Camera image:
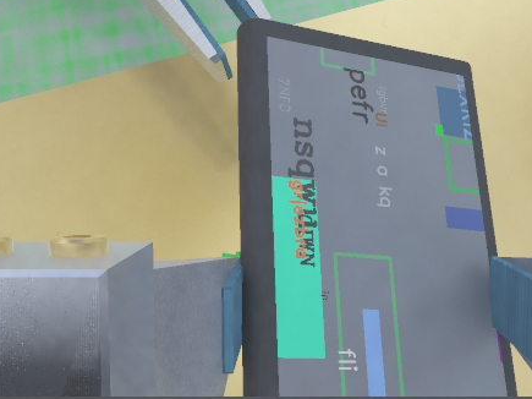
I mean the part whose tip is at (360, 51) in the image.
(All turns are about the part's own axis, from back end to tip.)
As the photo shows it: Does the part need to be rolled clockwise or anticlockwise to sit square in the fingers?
anticlockwise
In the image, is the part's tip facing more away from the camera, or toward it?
away
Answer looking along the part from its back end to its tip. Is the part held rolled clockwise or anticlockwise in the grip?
clockwise
